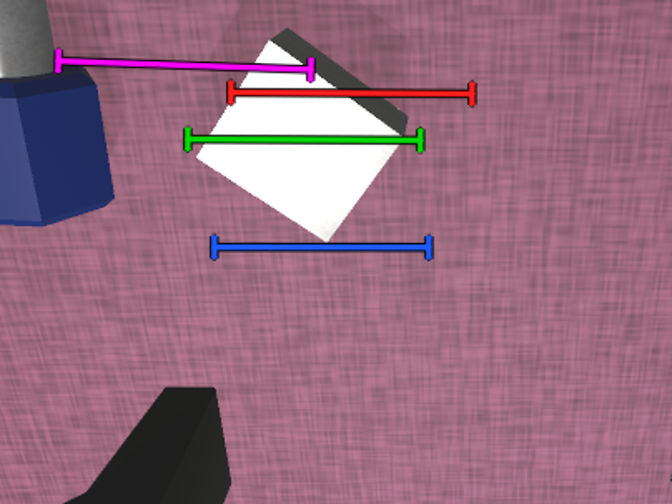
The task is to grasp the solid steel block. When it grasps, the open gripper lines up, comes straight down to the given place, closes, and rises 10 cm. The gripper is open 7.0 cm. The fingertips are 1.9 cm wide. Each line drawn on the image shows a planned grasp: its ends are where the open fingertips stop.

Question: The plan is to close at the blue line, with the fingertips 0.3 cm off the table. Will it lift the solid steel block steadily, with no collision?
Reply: No.
